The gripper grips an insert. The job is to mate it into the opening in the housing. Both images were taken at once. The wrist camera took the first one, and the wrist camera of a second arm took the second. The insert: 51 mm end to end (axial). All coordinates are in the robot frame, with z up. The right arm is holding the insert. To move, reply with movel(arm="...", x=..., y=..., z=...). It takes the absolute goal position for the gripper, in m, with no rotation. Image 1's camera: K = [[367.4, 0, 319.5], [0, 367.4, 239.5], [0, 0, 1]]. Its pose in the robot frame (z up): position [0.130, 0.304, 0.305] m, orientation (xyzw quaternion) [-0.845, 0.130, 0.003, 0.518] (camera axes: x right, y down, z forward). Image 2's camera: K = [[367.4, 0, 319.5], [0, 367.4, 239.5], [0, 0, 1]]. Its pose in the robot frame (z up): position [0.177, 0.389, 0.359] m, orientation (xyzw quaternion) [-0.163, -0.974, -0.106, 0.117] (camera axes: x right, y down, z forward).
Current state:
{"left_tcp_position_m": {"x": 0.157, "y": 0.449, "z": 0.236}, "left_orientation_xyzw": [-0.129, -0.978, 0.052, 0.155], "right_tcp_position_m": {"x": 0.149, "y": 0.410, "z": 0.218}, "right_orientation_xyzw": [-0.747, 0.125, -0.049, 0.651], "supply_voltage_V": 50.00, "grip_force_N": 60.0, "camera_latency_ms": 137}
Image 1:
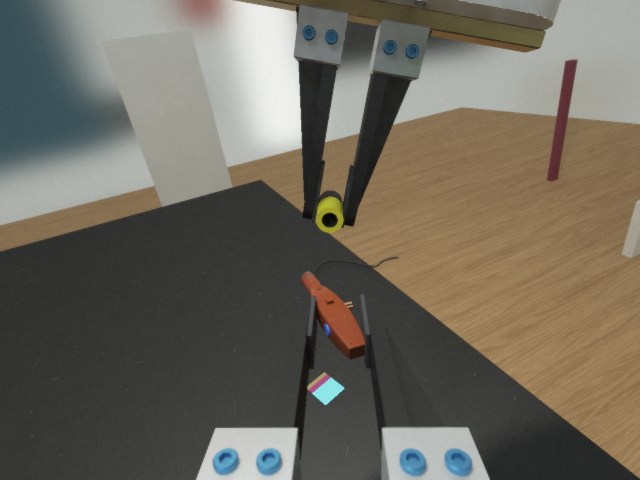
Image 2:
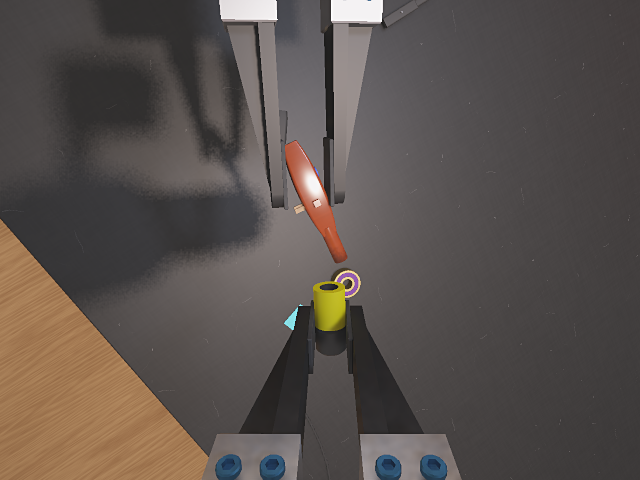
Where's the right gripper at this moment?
{"x": 0.149, "y": 0.410, "z": 0.218}

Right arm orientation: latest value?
[-0.747, 0.125, -0.049, 0.651]

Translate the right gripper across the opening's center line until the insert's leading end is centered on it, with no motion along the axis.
movel(arm="right", x=0.162, y=0.408, z=0.243)
